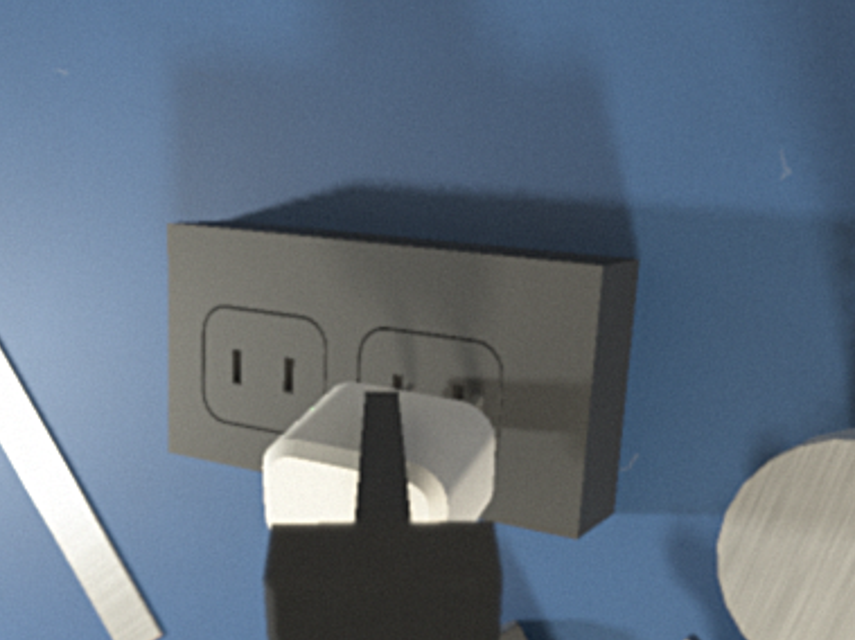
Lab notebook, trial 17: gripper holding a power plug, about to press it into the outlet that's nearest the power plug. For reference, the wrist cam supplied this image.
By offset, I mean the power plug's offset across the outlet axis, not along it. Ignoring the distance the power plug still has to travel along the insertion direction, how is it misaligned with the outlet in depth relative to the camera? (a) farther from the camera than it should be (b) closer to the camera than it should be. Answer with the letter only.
b

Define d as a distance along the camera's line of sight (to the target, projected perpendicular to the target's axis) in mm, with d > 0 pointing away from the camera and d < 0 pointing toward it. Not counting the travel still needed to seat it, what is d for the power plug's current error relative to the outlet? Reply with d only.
-4

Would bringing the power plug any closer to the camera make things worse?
Yes

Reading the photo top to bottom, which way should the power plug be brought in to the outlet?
Toward the top

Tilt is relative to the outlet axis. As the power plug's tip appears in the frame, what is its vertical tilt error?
Tip tilted up

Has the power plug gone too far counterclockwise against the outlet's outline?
No
